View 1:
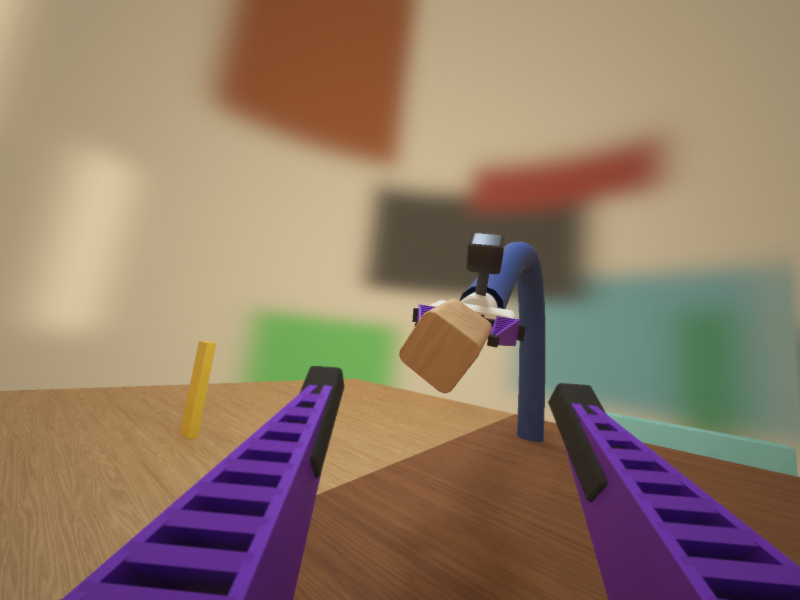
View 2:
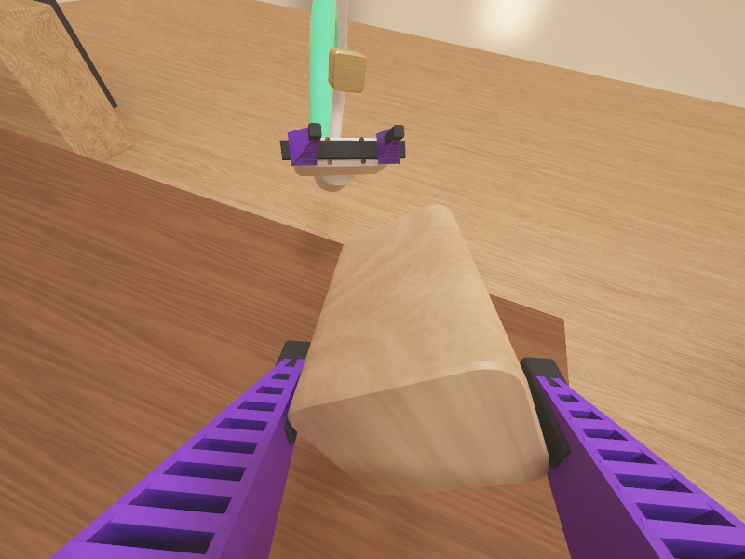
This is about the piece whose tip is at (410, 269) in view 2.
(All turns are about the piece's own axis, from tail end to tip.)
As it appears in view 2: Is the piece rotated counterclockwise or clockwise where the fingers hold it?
counterclockwise

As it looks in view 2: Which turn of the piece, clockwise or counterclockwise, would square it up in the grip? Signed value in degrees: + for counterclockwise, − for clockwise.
-27.6

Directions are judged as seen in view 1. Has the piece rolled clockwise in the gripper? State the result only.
yes
